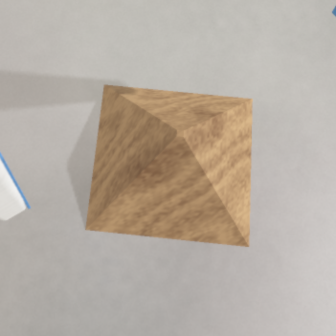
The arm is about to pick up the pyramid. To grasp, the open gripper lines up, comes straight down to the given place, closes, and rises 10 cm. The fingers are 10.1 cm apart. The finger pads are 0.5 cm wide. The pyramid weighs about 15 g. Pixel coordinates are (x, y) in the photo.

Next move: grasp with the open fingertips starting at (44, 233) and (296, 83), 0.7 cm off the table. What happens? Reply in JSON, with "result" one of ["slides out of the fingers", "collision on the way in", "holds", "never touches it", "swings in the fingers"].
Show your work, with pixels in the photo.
Way in: clear.
The fingers overlap it by 1.9 cm from their tips.
They meet a corner or a slope.
That's too steep for friction to hold.
Answer: {"result": "slides out of the fingers"}
